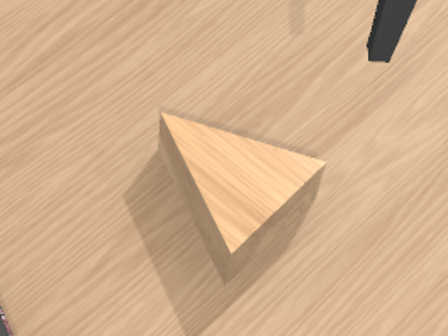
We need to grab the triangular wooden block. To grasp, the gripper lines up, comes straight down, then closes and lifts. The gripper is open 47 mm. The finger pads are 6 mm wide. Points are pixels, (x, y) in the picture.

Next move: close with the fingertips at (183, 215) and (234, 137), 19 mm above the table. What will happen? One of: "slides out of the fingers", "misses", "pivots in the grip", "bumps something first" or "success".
success
